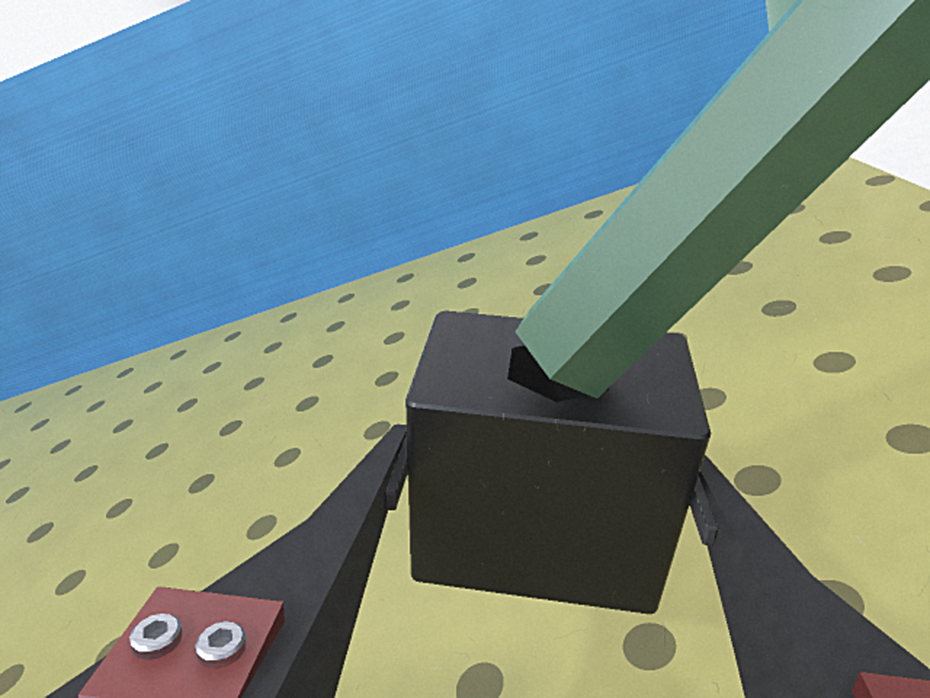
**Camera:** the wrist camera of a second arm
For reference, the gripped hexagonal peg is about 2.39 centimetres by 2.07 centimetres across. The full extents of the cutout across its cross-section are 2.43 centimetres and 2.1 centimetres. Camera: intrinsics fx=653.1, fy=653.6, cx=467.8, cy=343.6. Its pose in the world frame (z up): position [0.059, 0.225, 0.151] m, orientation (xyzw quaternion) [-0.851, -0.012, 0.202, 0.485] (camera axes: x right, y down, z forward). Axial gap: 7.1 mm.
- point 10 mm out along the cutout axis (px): (563, 328)
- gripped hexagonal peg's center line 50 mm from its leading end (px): (752, 151)
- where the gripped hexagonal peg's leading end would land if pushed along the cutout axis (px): (558, 380)
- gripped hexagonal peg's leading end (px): (561, 352)
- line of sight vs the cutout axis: 55.5°
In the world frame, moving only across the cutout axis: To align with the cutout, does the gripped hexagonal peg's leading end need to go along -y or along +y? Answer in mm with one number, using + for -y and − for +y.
-5
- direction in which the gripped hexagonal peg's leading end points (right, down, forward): [-0.55, 0.66, 0.51]
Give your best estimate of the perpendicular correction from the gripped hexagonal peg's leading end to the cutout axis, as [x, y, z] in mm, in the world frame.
[-0.4, 4.7, 0.2]
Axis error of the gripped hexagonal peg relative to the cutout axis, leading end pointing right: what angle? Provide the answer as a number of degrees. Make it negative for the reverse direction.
-31.8
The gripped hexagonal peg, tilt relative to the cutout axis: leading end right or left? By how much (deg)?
left, 31.8°
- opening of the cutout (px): (558, 367)
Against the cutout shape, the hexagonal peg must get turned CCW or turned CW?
CCW
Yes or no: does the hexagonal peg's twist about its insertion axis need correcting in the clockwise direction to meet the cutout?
No
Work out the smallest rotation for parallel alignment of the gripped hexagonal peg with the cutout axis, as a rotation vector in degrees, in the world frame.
[3, -32, -1]
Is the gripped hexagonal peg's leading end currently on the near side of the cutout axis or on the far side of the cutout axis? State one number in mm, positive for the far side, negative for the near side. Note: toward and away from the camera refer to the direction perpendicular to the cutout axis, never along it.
-5
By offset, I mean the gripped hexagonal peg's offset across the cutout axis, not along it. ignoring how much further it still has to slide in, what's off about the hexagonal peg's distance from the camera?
it's too close
